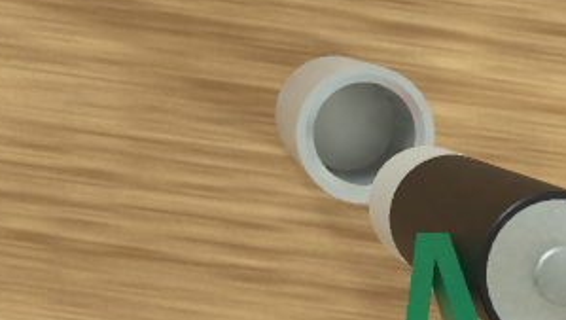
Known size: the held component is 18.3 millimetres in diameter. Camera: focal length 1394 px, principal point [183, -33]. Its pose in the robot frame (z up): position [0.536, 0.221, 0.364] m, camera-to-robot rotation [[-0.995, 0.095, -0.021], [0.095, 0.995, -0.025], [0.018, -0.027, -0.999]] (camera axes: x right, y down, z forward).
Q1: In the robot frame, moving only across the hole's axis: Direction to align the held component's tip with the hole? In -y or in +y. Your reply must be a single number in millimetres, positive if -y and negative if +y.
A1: +4.7

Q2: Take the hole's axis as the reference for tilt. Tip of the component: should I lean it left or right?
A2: Right.

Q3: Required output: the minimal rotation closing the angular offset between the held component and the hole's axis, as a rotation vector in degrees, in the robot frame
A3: [-1, 2, 0]

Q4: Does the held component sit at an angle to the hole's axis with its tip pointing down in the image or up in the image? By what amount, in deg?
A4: down, 1°

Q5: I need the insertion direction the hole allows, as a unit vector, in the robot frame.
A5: [0.00, 0.00, -1.00]

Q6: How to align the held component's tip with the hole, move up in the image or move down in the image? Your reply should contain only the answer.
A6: up

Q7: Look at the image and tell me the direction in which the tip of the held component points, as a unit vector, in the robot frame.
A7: [0.04, 0.02, -1.00]

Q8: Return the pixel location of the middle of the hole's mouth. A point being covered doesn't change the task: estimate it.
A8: [365, 134]

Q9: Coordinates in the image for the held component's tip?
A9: [426, 204]

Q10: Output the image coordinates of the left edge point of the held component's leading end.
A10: [368, 205]

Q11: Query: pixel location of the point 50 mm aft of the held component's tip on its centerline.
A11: [520, 254]

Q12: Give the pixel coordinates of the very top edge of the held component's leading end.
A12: [425, 145]

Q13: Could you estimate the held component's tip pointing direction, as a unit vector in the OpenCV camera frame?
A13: [-0.05, 0.05, 1.00]

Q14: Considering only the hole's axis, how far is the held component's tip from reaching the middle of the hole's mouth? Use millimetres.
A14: Unclear when looking along the axis: probably 54 to 84 mm. A look from the side would help.

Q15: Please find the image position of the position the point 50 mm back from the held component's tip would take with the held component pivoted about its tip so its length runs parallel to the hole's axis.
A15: [506, 264]

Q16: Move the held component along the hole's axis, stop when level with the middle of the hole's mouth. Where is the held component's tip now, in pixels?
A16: [363, 157]
